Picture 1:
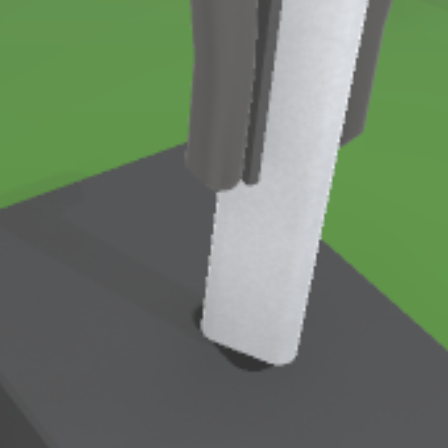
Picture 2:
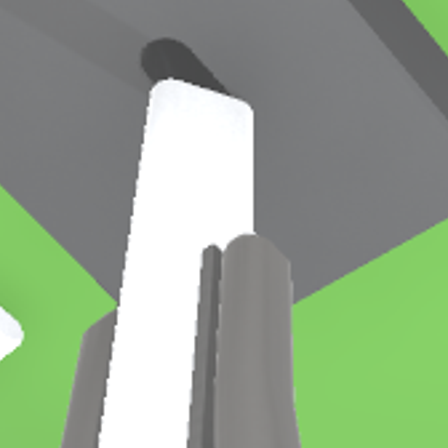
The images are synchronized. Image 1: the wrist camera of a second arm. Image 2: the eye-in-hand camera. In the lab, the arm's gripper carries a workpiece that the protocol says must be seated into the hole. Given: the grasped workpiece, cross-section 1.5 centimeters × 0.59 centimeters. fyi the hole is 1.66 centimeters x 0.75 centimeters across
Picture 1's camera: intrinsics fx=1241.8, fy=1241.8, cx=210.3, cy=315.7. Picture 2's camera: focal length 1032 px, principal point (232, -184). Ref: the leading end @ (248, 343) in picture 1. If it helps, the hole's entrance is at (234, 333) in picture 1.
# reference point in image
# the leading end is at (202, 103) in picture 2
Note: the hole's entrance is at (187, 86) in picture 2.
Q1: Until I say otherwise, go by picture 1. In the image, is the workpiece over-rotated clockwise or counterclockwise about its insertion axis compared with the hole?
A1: counterclockwise
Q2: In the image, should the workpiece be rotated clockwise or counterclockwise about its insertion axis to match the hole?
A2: clockwise
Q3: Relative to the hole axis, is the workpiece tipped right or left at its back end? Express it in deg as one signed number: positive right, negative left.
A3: 3
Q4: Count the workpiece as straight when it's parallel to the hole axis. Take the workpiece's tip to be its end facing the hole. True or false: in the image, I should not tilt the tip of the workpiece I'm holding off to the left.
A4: True
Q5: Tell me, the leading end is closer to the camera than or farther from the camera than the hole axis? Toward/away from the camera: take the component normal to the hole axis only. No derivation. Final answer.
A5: closer
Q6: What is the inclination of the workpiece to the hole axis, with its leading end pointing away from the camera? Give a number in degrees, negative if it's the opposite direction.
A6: 1
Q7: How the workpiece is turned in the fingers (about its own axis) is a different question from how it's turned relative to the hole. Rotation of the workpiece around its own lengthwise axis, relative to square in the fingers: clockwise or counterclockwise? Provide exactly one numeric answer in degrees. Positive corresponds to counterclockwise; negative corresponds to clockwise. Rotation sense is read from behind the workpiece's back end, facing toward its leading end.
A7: 31
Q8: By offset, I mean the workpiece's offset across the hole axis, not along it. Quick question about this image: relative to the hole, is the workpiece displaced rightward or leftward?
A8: It's displaced rightward.
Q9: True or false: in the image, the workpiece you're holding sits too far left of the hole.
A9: False
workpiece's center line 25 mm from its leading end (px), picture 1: (268, 215)
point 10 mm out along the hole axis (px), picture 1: (238, 284)
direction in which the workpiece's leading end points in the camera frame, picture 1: [-0.09, 0.71, 0.70]
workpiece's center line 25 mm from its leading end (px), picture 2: (193, 232)
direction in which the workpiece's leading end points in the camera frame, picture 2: [0.02, -0.36, 0.93]
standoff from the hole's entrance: 1 mm
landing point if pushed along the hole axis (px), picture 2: (202, 100)
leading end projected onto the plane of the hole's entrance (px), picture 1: (247, 345)
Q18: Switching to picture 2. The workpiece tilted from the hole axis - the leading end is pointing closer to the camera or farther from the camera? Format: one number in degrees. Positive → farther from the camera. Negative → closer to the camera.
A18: -1
